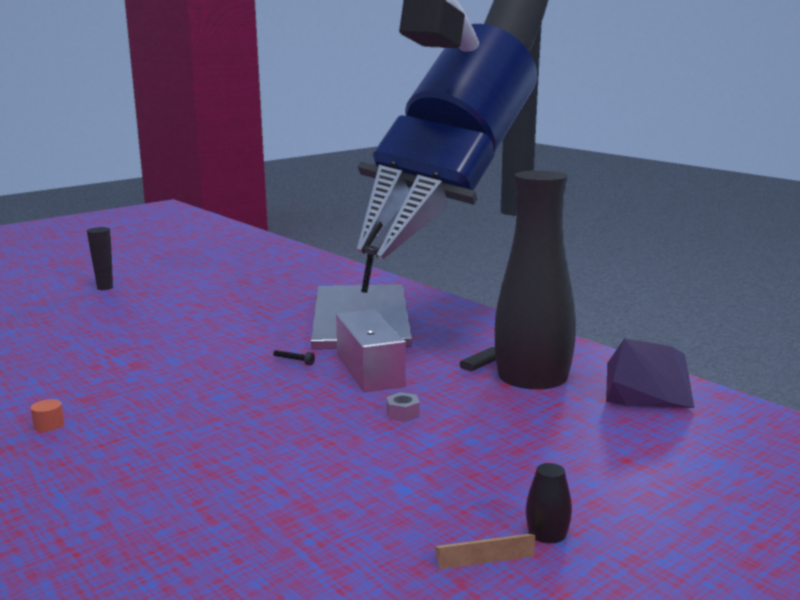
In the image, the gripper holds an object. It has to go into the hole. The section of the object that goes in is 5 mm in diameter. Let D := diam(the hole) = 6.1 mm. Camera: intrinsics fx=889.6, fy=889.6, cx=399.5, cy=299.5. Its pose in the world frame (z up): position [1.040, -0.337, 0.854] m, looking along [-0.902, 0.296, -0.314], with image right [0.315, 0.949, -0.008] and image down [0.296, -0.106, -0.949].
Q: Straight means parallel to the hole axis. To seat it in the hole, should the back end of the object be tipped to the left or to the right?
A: left
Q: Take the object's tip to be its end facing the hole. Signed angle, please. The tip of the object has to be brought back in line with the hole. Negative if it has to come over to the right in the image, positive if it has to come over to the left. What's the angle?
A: -11°
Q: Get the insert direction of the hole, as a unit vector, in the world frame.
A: [0.00, 0.00, -1.00]
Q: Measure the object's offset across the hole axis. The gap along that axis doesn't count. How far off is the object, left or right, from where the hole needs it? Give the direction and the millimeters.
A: 4 mm left
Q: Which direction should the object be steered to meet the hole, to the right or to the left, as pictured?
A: It should be steered to the right.
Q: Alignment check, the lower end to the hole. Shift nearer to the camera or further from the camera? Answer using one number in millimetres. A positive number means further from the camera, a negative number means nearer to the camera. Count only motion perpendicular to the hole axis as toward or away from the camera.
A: -3
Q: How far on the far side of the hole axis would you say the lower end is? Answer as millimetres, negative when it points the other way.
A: +3
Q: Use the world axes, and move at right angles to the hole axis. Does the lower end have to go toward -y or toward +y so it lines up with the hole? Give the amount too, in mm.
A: +y, 3 mm
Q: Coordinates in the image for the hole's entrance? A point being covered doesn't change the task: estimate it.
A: [370, 332]
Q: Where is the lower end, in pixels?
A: [364, 292]
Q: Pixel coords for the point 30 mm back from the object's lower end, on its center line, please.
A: [371, 249]
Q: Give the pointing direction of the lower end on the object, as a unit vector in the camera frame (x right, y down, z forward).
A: [-0.18, 0.95, 0.27]
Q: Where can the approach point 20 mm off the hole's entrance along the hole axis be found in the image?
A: [370, 305]
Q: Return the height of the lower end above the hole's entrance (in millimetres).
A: 28 mm
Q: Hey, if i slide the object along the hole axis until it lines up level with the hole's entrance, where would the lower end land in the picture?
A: [365, 331]
